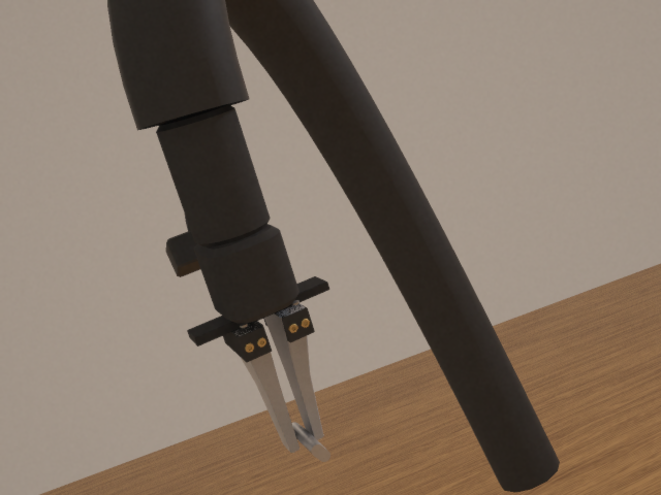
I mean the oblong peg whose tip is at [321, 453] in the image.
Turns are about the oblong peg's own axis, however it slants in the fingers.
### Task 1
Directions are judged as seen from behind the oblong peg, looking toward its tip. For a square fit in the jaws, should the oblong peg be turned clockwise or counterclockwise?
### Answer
counterclockwise
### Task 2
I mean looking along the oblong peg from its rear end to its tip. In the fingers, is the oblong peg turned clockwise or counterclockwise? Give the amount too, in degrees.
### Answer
31° clockwise
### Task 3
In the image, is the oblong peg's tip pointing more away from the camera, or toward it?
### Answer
toward
